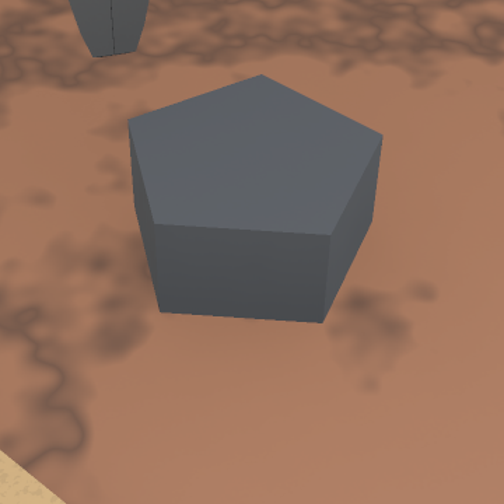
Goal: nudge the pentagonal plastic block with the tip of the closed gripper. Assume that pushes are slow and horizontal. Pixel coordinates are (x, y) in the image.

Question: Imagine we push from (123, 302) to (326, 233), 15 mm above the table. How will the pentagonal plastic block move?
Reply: It slides, and turns counterclockwise by about 25° (seen from above).

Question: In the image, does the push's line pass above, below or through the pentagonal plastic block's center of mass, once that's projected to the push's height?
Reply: Below it

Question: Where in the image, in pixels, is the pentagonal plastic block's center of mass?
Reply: (250, 198)

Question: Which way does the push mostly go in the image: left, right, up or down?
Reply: right
